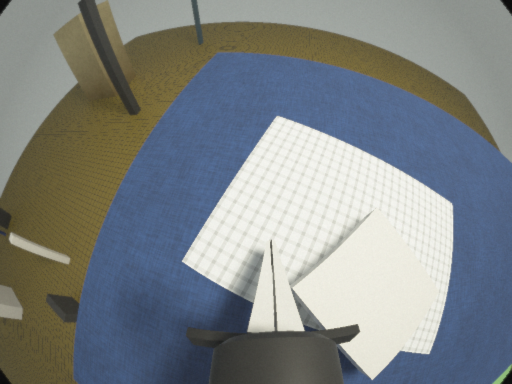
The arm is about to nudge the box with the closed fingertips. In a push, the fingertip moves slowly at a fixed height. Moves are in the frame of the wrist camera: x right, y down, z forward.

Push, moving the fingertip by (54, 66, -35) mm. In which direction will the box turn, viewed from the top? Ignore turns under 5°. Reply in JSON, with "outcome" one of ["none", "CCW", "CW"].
{"outcome": "CCW"}

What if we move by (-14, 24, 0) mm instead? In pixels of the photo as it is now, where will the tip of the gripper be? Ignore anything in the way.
(253, 271)

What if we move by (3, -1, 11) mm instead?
(272, 239)

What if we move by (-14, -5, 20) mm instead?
(253, 232)

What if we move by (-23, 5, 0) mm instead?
(242, 250)
